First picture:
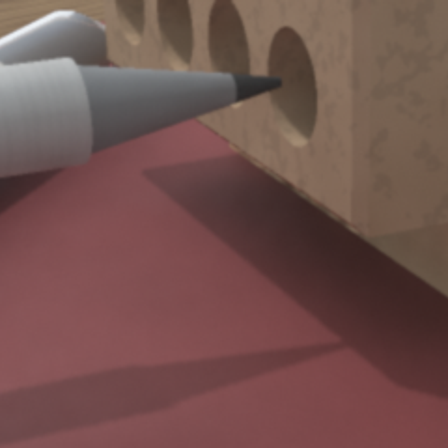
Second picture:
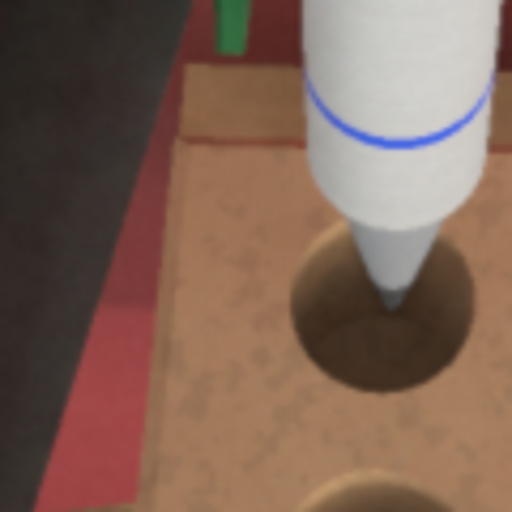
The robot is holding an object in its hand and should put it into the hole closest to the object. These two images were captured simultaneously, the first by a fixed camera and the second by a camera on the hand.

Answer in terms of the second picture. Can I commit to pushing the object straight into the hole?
Yes. It's lined up and straight, so guide it straight in.
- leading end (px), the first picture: (279, 82)
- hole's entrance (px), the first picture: (291, 87)
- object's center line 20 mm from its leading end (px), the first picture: (143, 101)
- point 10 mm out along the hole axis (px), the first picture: (224, 97)
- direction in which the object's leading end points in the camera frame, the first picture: [0.92, -0.21, 0.32]
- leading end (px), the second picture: (391, 301)
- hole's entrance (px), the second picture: (382, 299)
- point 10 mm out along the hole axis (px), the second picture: (383, 250)
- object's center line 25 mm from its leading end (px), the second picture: (395, 169)
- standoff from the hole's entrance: 1.4 mm
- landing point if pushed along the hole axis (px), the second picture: (391, 307)
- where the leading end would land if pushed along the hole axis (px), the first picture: (289, 80)
